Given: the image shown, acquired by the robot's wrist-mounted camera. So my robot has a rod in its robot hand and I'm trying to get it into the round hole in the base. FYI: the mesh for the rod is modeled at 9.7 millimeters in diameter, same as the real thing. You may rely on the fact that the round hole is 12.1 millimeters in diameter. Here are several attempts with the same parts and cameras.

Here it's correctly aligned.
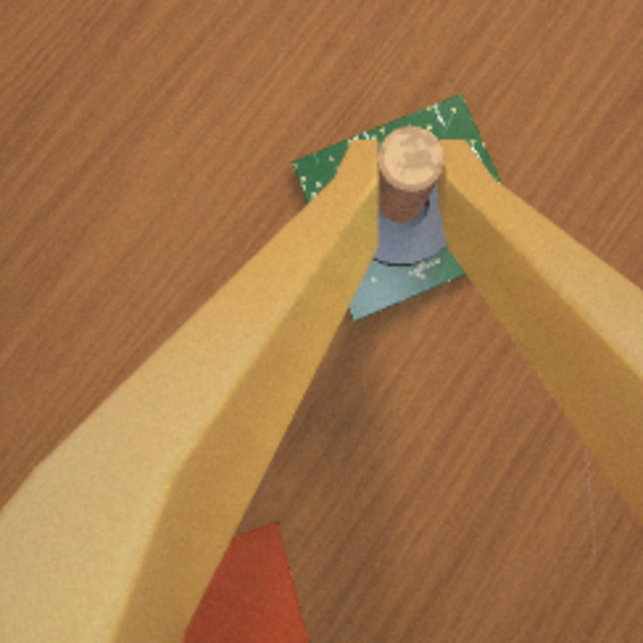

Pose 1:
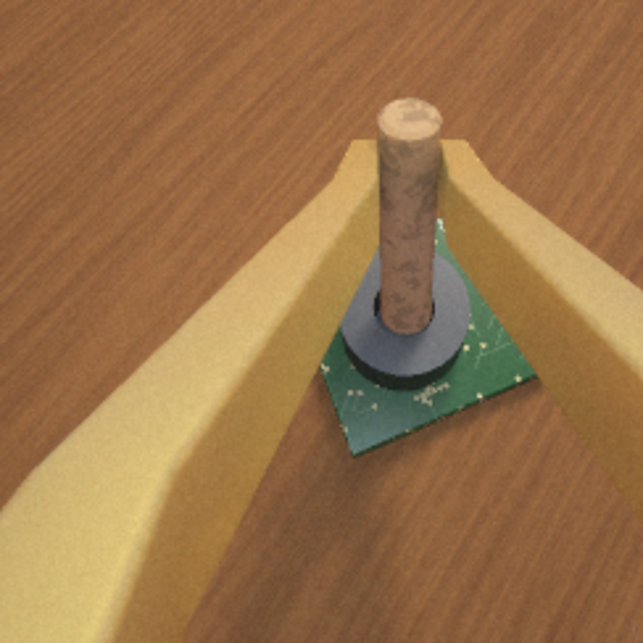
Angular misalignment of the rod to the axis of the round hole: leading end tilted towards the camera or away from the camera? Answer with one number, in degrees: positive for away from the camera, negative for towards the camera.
-18
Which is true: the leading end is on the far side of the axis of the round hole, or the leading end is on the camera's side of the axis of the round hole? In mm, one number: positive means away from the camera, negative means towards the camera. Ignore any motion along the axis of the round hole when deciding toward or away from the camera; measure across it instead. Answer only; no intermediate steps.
-2
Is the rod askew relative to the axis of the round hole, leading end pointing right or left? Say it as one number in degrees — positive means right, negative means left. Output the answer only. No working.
2
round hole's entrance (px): x=404, y=307

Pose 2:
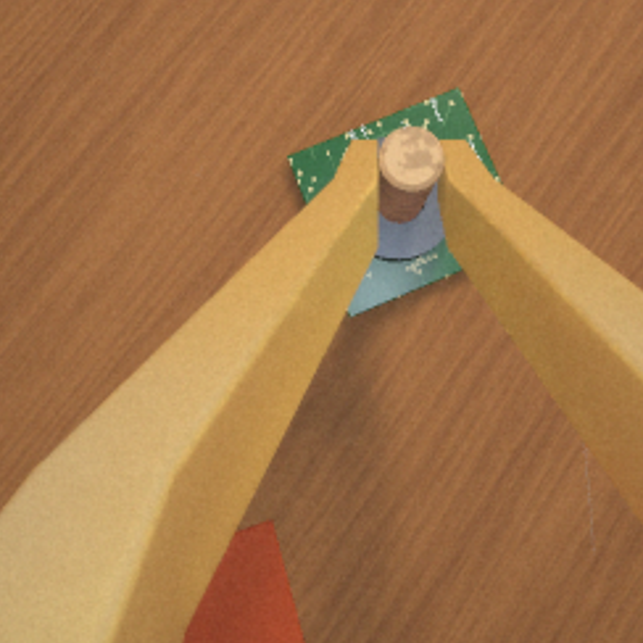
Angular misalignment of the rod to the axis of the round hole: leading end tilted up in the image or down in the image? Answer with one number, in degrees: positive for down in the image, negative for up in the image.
0
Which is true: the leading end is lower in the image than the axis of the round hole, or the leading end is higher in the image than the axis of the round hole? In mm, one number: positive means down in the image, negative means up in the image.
1
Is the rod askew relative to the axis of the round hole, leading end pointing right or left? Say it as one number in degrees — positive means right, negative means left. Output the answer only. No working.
0
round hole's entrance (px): x=397, y=196

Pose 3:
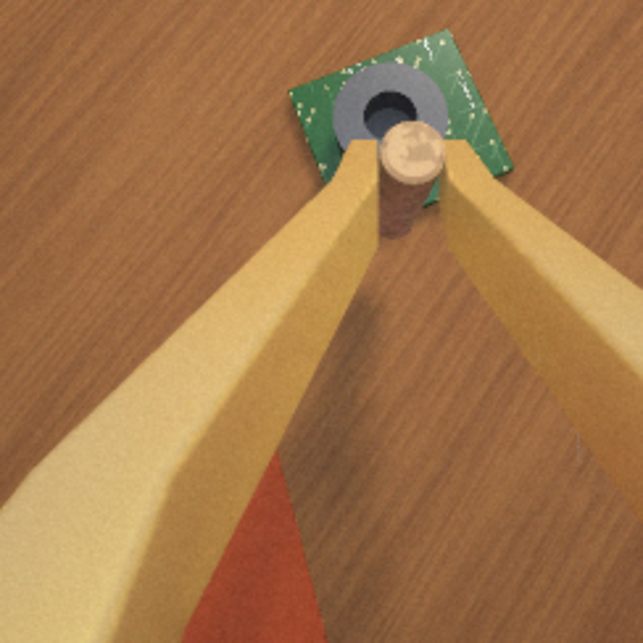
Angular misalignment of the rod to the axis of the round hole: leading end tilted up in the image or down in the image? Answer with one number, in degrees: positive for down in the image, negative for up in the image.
2
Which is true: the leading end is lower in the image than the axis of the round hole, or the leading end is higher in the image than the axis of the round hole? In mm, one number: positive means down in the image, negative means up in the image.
24
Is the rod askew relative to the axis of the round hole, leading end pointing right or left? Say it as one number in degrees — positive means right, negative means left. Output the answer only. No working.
-3
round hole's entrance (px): x=390, y=116
